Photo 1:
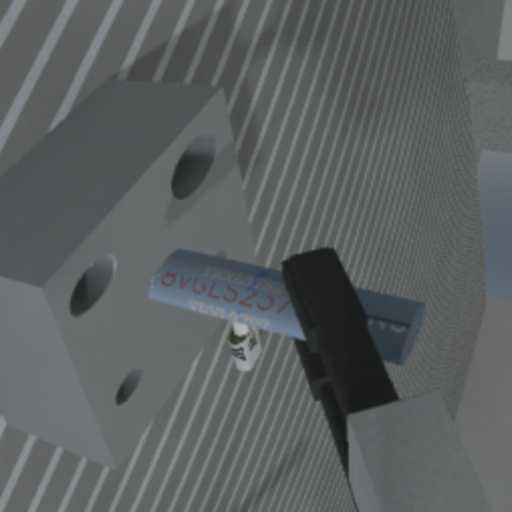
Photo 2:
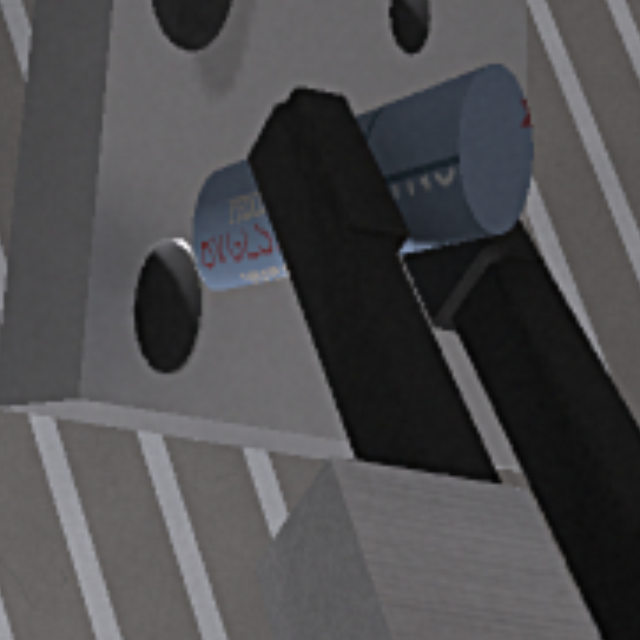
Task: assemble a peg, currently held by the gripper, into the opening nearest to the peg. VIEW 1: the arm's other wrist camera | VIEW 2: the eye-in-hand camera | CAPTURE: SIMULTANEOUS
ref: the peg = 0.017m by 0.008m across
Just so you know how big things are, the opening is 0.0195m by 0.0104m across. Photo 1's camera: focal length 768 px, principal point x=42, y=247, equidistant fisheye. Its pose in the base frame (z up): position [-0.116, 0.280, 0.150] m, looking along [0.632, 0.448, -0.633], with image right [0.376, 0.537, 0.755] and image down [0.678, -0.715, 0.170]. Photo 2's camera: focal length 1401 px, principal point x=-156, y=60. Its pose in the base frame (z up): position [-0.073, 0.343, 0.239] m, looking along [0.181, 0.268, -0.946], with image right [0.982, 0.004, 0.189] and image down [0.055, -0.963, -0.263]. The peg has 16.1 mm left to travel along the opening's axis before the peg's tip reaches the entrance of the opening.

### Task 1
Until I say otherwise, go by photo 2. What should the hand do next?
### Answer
Shift the peg 0.0083 m toward the bottom of the picture and 0.0035 m toward the viewer. Then guide it straight in.
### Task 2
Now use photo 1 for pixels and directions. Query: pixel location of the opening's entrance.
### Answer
x=93, y=285
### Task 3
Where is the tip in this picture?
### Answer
x=167, y=273
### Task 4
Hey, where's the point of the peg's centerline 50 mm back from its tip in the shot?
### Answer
x=364, y=321
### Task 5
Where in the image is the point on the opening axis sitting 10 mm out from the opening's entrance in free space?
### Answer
x=127, y=293
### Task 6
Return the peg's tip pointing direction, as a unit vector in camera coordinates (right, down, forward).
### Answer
[-0.74, -0.18, 0.64]
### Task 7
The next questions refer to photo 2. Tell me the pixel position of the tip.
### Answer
x=219, y=229
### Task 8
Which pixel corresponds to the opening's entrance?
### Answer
x=169, y=305
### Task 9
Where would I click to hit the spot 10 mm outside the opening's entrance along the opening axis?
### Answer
x=198, y=298
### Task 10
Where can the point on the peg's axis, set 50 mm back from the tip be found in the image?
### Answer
x=430, y=166
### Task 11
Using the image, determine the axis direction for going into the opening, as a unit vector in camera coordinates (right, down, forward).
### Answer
[-0.19, 0.26, 0.95]
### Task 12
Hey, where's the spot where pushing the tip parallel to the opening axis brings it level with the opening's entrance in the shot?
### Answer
x=172, y=245
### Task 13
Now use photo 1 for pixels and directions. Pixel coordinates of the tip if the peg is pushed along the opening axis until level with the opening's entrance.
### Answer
x=113, y=261
